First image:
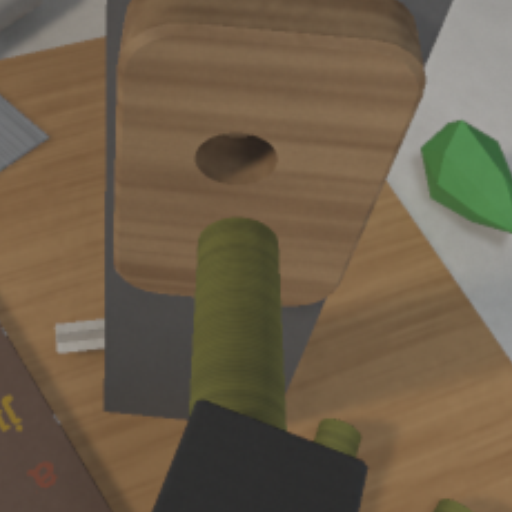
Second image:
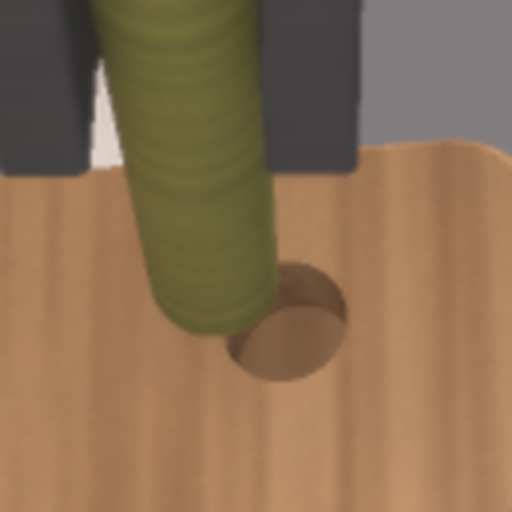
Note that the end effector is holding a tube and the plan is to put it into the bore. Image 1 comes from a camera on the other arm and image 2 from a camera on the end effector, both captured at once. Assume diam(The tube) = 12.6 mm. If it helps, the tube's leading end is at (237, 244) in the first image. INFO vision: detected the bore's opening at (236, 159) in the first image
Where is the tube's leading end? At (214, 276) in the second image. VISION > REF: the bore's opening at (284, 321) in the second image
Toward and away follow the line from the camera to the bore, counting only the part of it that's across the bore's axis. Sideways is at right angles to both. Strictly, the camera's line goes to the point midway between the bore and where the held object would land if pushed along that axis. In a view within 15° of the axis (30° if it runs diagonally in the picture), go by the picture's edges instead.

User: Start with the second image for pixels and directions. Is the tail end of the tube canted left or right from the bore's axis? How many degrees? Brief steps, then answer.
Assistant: Tip at (214, 276)
30 mm back along its center line: (190, 101)
If it were straight, that would be at (139, 105)
The difference has a component of 48.7 px right
At about 12.55 px/mm, that's 48.7 / 12.55 = 3.9 mm
Its tail end leans asin(3.9 / 30) = 7° that way, so its tip points left
Answer: Right, 7 degrees
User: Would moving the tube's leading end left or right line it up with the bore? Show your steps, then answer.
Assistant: Tip at (214, 276), bore at (284, 321)
Gap along the axis ≈ 13.2 mm
Pushed straight in, it lands at (239, 334)
Its miss has a component of 46.0 px left
Scale that way ≈ 9.59 px/mm
Offset = 46.0 / 9.59 = 4.8 mm
Answer: Right
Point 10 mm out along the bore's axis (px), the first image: (234, 209)
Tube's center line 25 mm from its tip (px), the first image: (237, 385)
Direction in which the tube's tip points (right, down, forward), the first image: [0.09, -0.68, 0.73]
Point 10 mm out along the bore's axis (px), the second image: (267, 277)
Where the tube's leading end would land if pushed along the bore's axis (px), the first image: (239, 178)
